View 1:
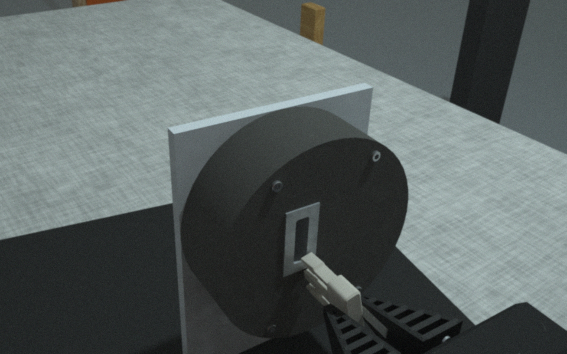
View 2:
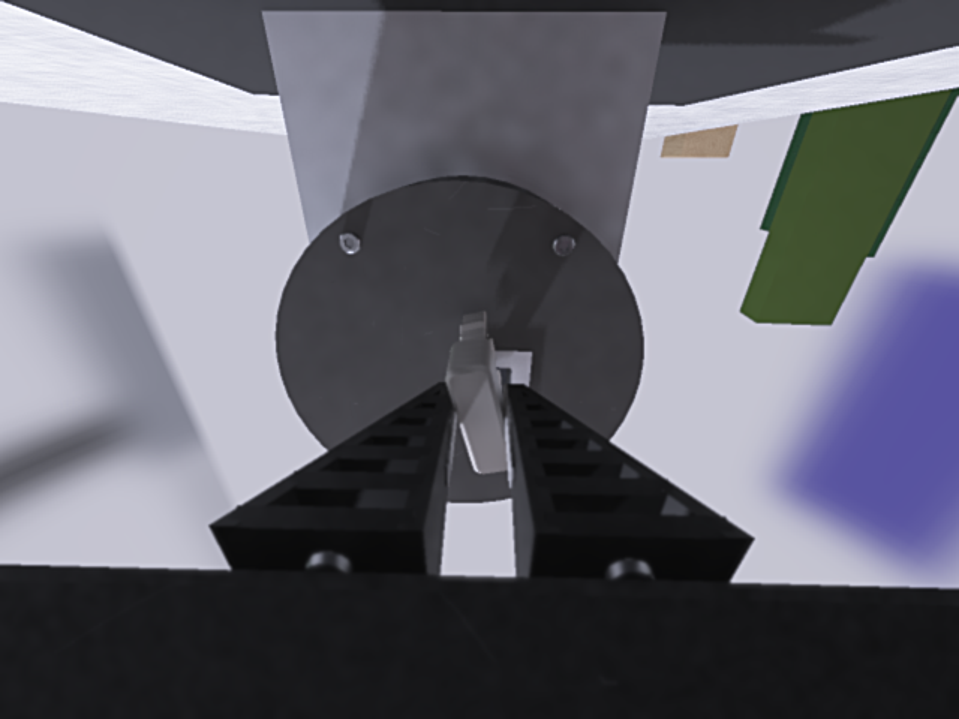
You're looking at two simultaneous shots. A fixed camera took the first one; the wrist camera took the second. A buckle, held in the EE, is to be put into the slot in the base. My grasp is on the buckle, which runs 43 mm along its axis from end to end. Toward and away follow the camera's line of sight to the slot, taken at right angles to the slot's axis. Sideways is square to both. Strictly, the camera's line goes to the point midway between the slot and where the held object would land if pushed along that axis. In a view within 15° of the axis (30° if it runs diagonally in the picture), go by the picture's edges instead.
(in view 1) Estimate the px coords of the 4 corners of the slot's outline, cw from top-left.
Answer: x=296, y=220, x=309, y=216, x=306, y=259, x=293, y=264

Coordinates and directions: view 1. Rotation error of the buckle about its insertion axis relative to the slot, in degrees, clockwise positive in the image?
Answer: -14

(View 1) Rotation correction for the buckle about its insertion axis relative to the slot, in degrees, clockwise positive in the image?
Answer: +14

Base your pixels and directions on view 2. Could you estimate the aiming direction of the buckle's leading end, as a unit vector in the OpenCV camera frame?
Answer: [0.02, -0.47, 0.88]

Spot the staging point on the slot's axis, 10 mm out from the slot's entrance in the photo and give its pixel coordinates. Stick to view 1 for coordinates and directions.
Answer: x=311, y=250

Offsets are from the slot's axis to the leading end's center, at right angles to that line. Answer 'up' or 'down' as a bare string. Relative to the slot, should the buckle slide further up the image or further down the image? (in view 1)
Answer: up

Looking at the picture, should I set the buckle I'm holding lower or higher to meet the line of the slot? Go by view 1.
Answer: higher

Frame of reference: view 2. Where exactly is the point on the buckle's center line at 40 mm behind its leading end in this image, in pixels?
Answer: x=481, y=419

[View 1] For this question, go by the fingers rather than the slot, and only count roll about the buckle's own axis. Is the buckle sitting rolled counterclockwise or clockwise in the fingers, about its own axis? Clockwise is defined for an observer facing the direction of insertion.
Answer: Counterclockwise

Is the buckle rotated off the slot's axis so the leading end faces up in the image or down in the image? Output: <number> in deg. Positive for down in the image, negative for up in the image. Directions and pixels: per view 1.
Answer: 0

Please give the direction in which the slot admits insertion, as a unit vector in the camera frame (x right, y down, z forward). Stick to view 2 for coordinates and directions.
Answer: [0.02, -0.47, 0.88]

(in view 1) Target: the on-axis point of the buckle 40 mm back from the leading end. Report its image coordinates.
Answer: x=352, y=312

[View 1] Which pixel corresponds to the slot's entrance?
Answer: x=301, y=240

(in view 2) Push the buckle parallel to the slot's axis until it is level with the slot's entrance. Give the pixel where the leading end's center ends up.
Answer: x=482, y=346

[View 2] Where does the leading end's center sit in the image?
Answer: x=482, y=347

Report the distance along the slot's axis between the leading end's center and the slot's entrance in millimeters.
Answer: 1 mm

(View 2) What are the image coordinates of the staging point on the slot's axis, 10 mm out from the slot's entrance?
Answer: x=499, y=418

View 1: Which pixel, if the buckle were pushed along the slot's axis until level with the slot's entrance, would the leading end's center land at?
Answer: x=308, y=269

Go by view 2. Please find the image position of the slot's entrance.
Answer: x=498, y=401

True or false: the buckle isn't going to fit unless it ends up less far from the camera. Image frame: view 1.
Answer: True

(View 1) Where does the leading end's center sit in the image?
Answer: x=309, y=270

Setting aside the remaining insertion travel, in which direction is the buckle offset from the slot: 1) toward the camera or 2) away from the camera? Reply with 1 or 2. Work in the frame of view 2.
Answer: 1

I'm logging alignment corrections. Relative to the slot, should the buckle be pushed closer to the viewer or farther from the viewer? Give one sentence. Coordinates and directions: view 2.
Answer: It should be pushed farther from the viewer.

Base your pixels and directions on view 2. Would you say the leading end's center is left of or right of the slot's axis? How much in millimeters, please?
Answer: Left, 5 mm

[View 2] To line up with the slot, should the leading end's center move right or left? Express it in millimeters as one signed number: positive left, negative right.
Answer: -5
